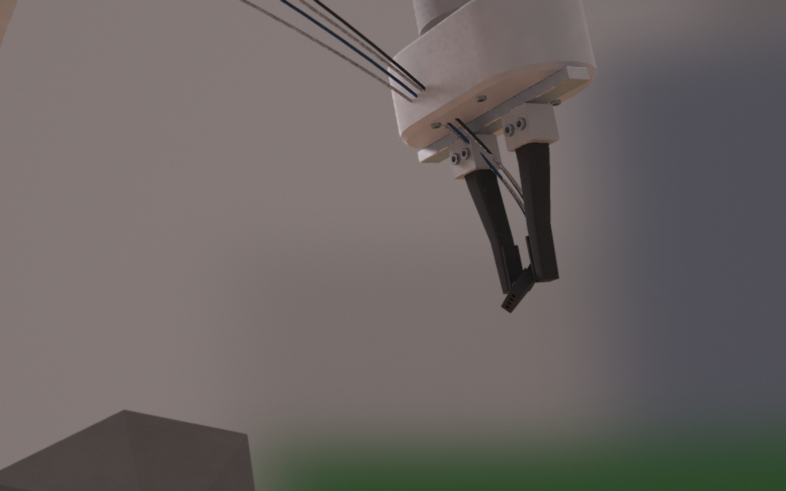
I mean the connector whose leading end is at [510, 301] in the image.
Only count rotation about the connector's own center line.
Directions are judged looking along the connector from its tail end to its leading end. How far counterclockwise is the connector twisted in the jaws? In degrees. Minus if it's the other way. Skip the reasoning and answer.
-26.2
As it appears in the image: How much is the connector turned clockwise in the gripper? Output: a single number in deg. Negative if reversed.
-26.2
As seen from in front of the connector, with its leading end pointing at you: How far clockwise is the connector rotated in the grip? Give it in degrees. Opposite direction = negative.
-26.2
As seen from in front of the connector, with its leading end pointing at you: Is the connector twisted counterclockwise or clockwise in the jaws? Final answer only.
counterclockwise
